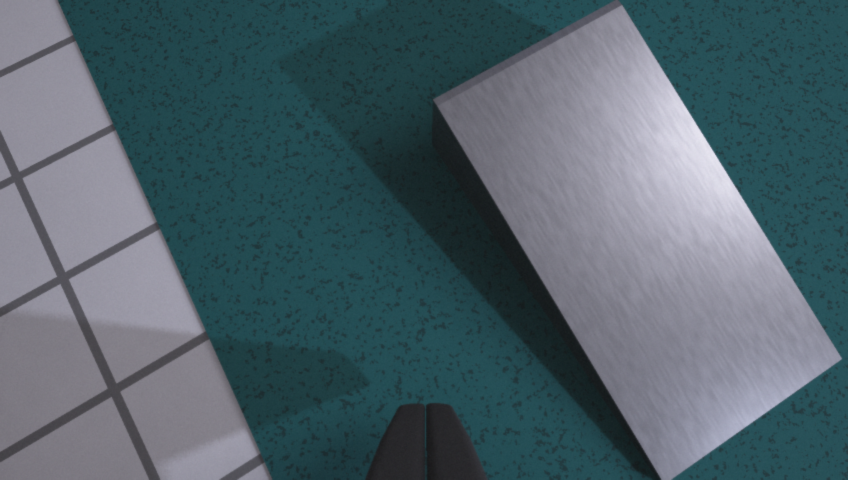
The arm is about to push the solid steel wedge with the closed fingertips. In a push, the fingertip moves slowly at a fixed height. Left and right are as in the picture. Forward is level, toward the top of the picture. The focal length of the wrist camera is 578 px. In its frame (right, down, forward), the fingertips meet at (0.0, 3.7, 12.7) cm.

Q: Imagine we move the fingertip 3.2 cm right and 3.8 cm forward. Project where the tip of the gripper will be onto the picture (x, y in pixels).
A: (559, 245)

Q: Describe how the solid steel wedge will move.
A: It slides along with almost no turn.
